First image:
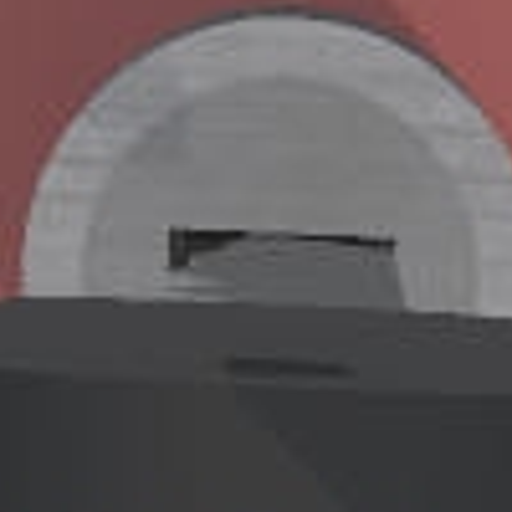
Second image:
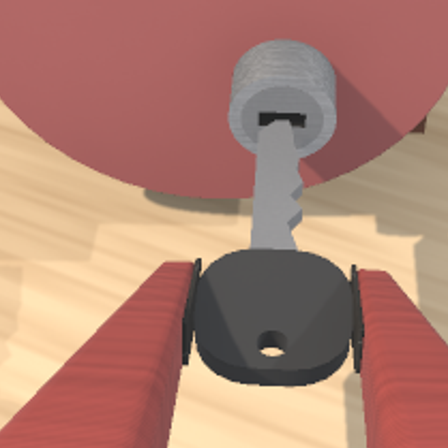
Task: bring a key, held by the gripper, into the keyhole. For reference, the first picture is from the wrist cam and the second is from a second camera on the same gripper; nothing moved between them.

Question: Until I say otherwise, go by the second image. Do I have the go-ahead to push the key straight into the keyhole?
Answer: Yes. It's lined up and straight, so slide it straight in.
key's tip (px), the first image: (279, 277)
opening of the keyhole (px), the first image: (280, 275)
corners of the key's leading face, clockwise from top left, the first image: (247, 237), (313, 240), (310, 317), (244, 314)
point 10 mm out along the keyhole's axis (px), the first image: (279, 304)
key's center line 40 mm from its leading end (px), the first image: (272, 419)
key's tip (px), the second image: (282, 126)
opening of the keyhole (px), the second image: (282, 119)
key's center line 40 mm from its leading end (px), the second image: (273, 323)
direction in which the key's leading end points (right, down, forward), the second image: [0.03, -0.73, 0.68]
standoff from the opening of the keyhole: 1.7 mm
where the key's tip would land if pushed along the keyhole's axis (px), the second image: (282, 120)
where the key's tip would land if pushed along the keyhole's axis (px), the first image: (279, 272)

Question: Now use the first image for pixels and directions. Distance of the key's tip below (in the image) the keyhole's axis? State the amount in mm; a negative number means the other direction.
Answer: -0.1

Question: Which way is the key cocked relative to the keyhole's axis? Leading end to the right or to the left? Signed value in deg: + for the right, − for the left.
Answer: 0
